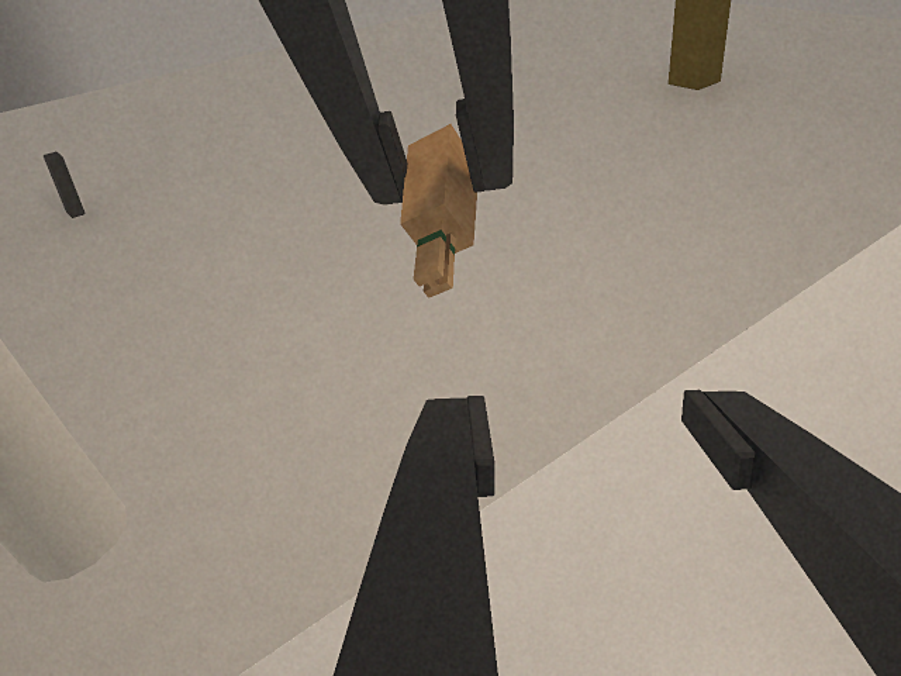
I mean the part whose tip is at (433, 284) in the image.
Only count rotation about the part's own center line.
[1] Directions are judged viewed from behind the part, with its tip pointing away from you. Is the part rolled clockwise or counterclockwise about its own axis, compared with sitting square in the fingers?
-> Clockwise
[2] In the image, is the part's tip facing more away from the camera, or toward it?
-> Toward
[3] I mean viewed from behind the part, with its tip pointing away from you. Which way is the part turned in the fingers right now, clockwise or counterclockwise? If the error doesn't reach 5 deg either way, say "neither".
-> Clockwise
